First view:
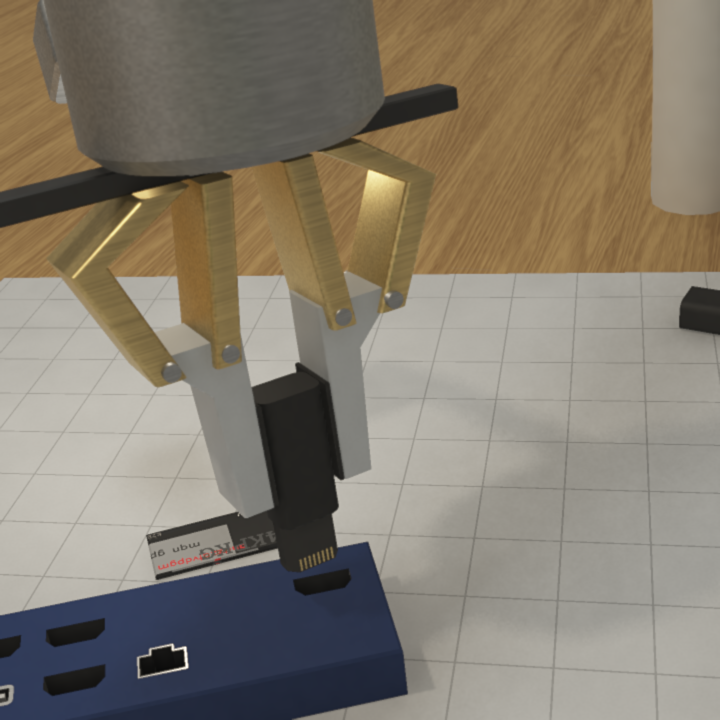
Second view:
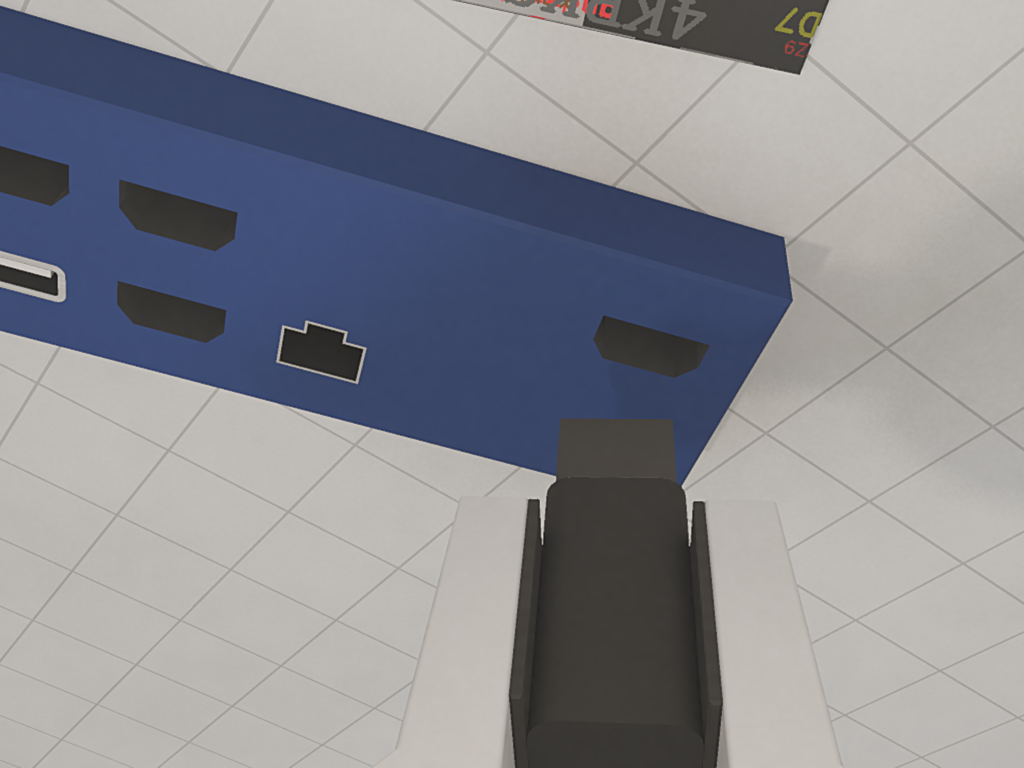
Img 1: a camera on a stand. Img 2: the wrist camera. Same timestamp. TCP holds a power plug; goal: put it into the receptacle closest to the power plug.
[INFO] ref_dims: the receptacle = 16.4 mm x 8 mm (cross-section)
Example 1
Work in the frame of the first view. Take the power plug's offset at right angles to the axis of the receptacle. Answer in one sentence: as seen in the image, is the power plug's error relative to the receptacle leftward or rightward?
Its error is leftward.

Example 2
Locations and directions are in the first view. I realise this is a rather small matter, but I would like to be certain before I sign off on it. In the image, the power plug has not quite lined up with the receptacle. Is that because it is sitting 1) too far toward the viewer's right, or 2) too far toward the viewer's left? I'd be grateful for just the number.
2

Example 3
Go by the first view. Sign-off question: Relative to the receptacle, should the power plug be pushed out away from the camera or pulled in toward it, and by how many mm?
Out away from the camera, 6.0 mm

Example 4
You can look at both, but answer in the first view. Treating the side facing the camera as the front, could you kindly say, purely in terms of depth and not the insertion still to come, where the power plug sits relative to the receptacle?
In front of it

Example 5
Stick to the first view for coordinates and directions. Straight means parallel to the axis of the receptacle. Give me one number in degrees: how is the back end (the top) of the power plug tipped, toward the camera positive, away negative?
-7°

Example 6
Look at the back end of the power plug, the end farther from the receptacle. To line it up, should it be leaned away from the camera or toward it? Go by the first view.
Toward it

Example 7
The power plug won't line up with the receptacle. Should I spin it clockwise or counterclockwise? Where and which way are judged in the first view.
Spin it 19° clockwise.
